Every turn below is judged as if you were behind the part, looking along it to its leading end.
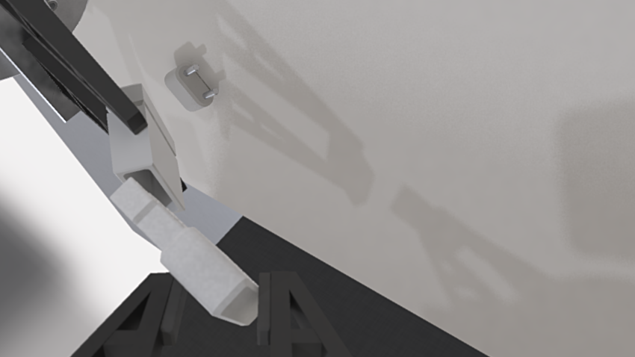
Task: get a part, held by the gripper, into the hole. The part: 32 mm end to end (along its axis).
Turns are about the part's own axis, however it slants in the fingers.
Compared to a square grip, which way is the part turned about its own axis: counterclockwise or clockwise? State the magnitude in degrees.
10° counterclockwise
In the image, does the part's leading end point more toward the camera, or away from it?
away
